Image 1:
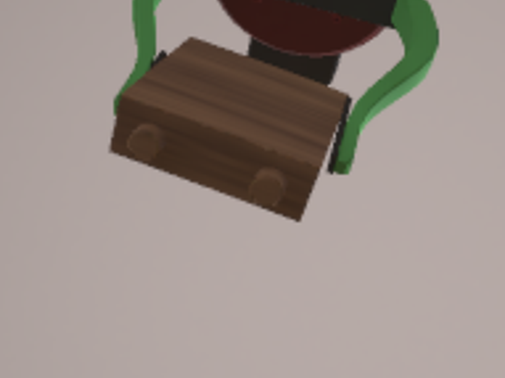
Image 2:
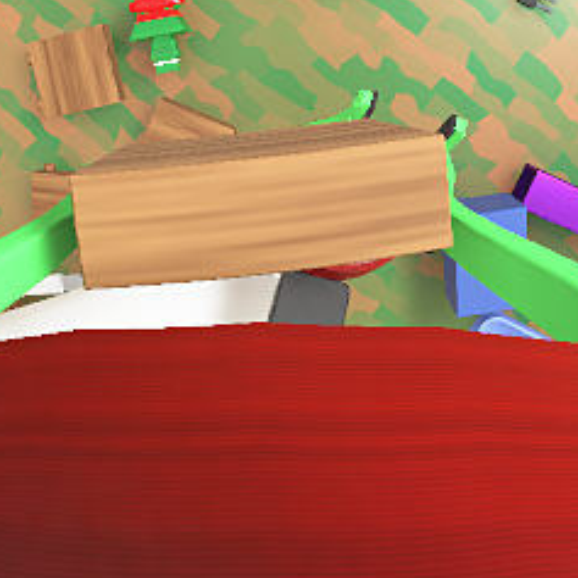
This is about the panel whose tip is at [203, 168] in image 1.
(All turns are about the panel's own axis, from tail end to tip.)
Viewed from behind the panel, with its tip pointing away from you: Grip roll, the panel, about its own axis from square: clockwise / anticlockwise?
Anticlockwise
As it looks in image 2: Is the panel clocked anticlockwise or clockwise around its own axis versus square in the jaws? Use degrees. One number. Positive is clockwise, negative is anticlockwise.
-6
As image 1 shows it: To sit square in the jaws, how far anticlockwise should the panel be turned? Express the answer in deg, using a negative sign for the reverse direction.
6
